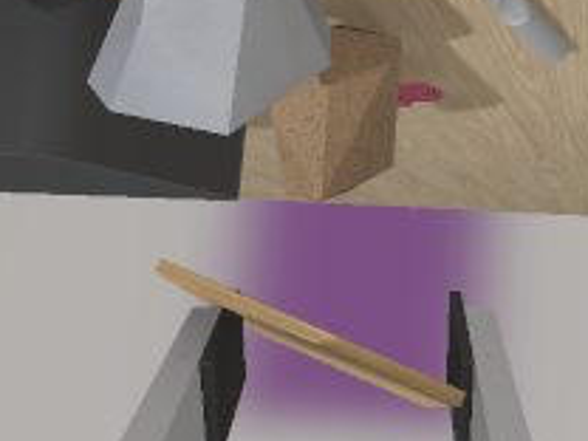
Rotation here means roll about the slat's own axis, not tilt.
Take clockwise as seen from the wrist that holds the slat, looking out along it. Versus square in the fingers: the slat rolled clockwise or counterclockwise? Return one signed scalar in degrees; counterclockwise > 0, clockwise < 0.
-23
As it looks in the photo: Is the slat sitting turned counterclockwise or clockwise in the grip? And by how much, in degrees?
clockwise, 23°
